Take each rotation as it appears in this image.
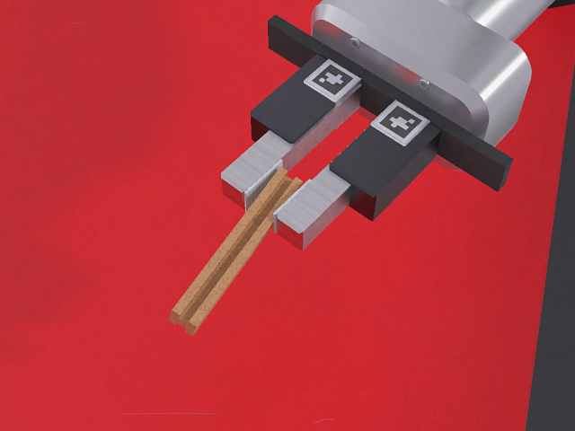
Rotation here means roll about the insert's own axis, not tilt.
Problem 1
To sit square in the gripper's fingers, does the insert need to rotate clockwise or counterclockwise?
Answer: Counterclockwise
